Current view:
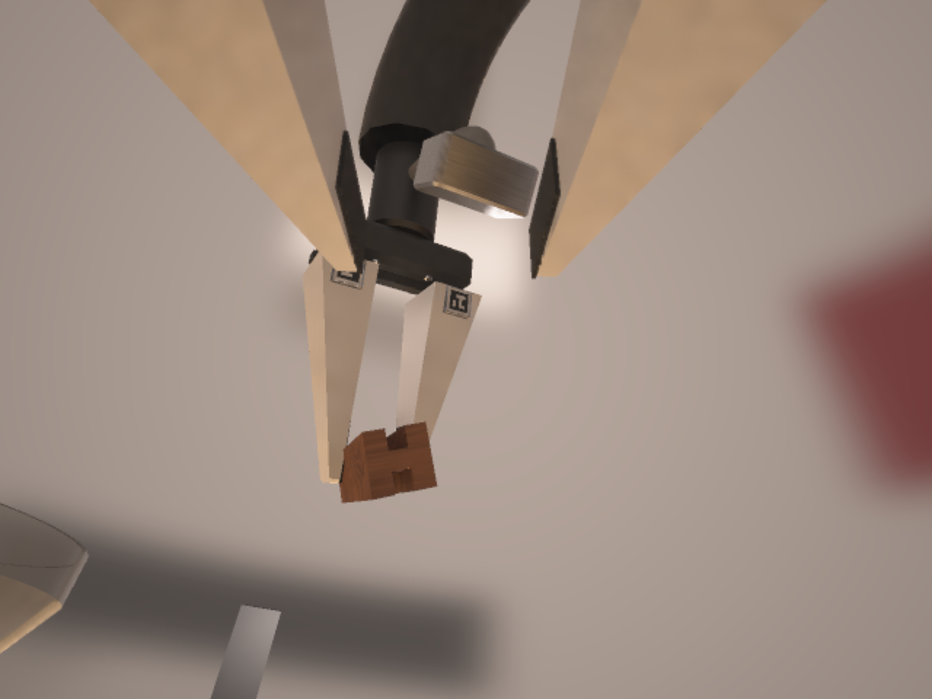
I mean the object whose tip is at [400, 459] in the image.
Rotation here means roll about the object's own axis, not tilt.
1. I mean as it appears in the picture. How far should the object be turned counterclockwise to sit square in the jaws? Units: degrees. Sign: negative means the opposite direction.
-16
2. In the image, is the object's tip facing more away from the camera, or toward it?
Toward
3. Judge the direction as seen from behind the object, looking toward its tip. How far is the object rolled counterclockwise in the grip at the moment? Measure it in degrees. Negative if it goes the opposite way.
-16
